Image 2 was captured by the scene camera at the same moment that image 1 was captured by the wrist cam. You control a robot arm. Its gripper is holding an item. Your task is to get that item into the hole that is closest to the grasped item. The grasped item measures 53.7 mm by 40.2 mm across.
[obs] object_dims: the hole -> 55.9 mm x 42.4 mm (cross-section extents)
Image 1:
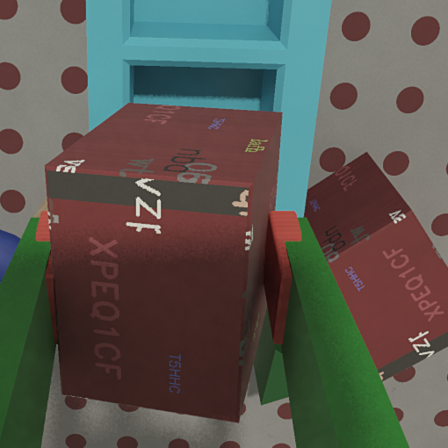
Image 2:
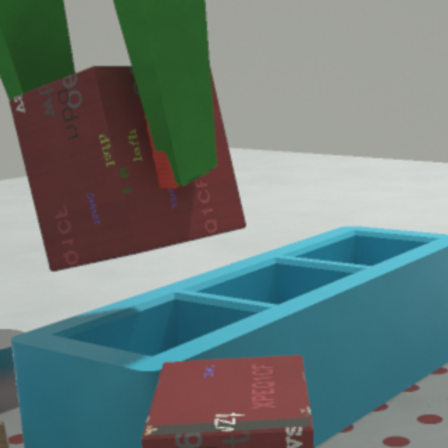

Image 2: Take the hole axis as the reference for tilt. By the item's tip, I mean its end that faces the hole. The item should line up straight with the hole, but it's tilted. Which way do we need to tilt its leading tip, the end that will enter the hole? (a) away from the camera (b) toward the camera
a
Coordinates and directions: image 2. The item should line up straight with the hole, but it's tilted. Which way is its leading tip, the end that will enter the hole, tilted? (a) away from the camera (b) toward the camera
b
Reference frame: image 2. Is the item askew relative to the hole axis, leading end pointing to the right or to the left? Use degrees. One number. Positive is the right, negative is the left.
8.5
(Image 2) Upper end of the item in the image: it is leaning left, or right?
left
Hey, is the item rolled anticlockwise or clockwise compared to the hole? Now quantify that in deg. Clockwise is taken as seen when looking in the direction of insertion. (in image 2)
1.6° anticlockwise
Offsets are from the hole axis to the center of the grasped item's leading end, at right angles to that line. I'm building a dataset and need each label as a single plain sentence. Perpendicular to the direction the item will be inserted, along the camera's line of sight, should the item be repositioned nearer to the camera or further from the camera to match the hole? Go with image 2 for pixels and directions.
It should be repositioned further from the camera.
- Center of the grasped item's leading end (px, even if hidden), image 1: (201, 204)
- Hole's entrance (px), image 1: (199, 161)
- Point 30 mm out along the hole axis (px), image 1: (203, 200)
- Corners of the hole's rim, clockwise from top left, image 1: (129, 66), (278, 71), (260, 245), (128, 242)
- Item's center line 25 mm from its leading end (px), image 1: (180, 240)
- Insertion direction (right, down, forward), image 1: [0.00, -0.46, 0.89]
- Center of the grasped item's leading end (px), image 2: (151, 249)
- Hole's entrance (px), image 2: (164, 320)
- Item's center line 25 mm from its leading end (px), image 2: (134, 175)
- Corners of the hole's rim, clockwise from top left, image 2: (59, 333), (174, 293), (263, 308), (152, 353)
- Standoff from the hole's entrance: 25.4 mm
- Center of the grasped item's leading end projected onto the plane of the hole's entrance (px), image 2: (157, 323)
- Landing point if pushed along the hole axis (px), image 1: (198, 171)
